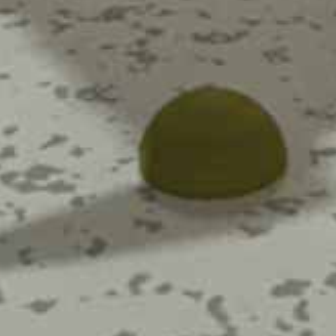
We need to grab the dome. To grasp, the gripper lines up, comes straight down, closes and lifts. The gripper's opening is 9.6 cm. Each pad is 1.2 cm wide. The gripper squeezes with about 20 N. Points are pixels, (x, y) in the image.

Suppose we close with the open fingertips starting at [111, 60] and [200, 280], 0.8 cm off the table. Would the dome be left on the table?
Yes
